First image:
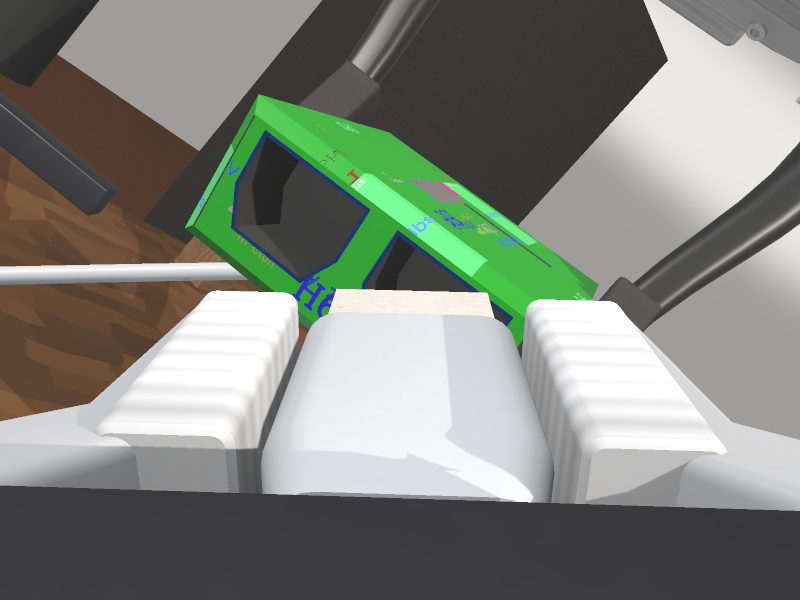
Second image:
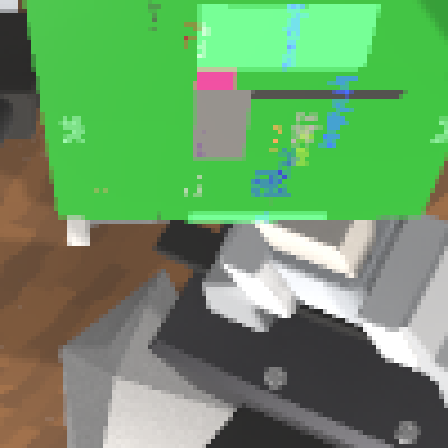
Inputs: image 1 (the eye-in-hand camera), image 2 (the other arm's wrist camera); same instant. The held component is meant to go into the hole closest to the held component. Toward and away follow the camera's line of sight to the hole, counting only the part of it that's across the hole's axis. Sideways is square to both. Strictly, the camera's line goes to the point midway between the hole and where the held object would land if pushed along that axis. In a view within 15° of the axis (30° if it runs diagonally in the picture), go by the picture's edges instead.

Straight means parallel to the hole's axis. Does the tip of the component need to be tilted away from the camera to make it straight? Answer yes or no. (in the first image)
no

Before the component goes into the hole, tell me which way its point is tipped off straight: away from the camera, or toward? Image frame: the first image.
Away

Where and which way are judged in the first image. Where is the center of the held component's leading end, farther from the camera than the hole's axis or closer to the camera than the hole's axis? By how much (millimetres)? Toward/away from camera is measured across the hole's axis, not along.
1 mm closer

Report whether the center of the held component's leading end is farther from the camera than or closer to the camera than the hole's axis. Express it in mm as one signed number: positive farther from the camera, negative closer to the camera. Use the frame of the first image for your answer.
-1
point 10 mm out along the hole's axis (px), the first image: (401, 328)
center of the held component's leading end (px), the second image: (311, 200)

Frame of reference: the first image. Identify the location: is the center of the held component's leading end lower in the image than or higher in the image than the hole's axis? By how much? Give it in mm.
2 mm lower
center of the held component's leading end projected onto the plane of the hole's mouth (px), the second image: (318, 168)

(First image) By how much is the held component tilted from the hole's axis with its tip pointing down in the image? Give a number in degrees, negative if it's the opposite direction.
-20
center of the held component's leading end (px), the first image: (410, 340)
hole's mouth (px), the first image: (423, 316)
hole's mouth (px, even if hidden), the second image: (306, 168)
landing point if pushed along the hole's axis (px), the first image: (435, 325)
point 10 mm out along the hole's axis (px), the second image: (299, 196)
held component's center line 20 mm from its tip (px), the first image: (408, 423)

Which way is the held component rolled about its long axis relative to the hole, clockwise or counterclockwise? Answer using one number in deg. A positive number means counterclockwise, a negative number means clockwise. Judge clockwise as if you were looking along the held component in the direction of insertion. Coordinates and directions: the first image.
32
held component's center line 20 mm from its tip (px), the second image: (337, 243)
